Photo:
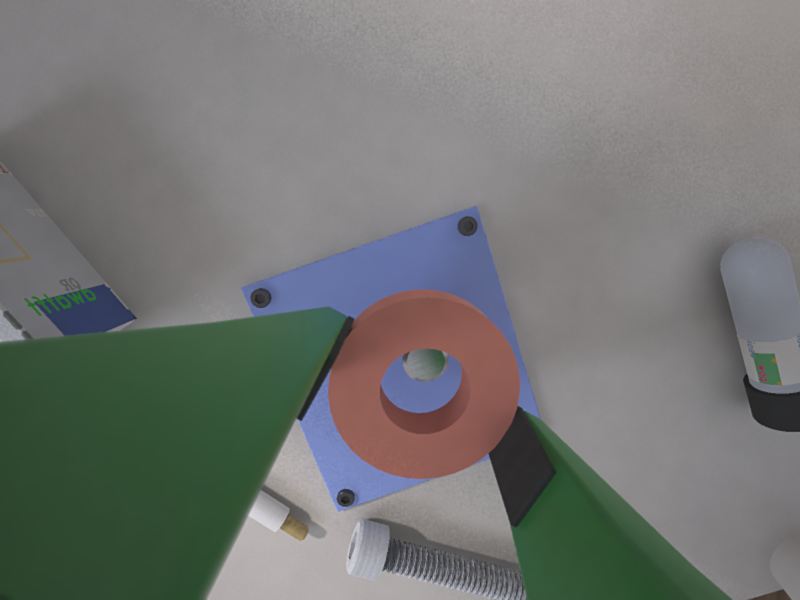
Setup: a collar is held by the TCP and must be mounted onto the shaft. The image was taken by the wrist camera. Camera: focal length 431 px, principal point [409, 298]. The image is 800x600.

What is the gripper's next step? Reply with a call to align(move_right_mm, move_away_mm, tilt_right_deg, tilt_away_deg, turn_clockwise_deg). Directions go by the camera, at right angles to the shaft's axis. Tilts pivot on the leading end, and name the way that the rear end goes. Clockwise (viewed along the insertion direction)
align(2.6, -2.8, 0, 0, 0)

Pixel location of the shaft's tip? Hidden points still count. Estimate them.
[426, 361]

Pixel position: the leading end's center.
[420, 374]

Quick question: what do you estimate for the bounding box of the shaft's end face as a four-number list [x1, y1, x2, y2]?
[407, 343, 444, 379]

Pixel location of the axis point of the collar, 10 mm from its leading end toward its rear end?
[424, 387]

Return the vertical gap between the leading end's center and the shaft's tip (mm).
2 mm

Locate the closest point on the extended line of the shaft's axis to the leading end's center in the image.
[426, 363]

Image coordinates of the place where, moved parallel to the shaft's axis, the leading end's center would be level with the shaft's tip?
[420, 372]

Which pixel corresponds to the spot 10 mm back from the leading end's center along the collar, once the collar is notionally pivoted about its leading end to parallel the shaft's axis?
[424, 387]
